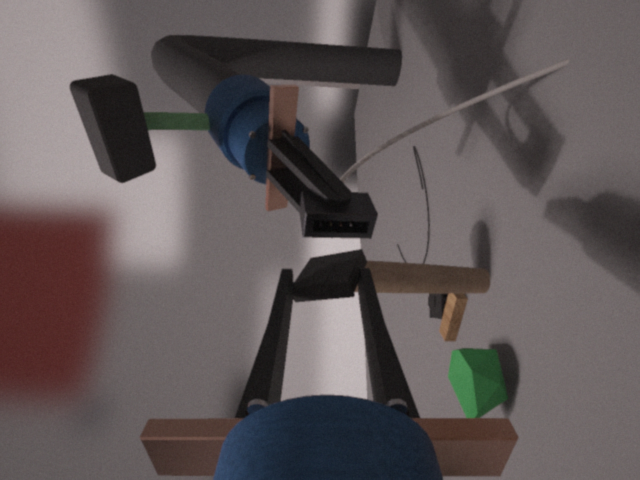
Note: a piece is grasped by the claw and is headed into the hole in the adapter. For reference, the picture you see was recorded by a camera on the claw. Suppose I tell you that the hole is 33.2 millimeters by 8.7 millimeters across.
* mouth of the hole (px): (341, 226)
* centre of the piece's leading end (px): (338, 259)
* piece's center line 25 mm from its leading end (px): (322, 287)
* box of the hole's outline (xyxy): [312, 220, 370, 233]
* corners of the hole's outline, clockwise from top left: (314, 220), (370, 221), (367, 233), (312, 232)
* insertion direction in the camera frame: [-0.12, -0.63, 0.77]
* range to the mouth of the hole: 18.6 cm
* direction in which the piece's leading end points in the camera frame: [0.36, -0.52, 0.77]
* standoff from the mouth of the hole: 0.0165 m
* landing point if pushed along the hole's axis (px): (333, 240)

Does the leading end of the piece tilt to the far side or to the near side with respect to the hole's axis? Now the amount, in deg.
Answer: far side, 12.8 deg

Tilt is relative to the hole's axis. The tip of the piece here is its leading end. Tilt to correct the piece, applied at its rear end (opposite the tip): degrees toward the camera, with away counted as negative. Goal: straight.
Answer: -12.8°

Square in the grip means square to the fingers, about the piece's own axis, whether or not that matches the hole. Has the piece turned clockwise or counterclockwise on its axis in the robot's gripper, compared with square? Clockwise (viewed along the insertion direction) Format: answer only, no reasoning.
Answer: counterclockwise

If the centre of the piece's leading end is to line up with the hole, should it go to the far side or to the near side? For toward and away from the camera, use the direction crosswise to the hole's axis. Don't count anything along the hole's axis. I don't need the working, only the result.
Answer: near side

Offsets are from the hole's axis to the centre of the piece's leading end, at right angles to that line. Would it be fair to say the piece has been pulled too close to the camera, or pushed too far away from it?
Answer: pushed

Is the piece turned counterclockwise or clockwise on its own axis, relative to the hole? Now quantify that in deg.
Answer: counterclockwise, 32.9 deg
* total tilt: 28.7 deg
